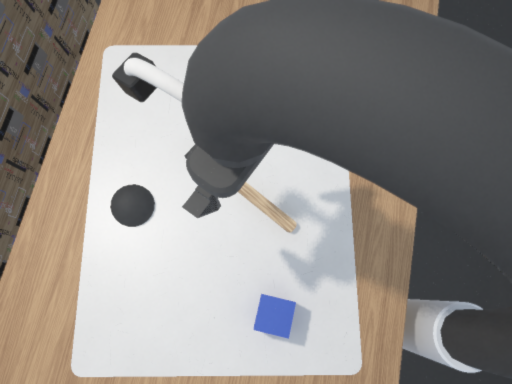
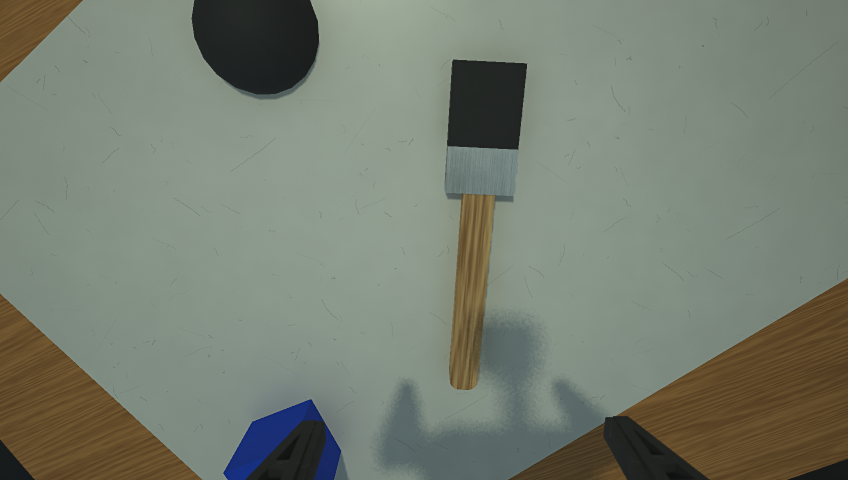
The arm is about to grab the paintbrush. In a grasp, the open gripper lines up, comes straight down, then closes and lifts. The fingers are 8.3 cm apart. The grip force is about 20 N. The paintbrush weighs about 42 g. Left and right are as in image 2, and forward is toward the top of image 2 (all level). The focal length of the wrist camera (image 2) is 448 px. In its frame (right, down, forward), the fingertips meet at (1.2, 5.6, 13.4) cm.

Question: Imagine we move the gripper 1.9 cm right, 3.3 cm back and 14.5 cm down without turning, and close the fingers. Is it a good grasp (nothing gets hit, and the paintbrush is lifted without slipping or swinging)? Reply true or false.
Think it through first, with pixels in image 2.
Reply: Open fingertips: (407, 317) and (539, 315)
Their height above the table: 0.7 cm
Way in: clear.
The fingers overlap it by 0.5 cm from their tips.
Width at the pads: 1.7 cm
Once gripped, the pads press on it head-on.
Weight: about 42 g
Center of mass: (476, 209), 6.9 cm horizontally from the middle of where it's gripped
The pads can hold that.
Answer: true

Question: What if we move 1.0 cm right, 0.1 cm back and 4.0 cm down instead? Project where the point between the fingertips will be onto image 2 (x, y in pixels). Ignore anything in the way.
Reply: (482, 359)

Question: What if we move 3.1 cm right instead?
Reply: (567, 428)

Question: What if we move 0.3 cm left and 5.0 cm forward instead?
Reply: (456, 269)

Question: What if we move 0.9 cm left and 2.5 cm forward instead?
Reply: (434, 354)

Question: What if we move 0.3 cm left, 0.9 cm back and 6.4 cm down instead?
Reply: (445, 346)
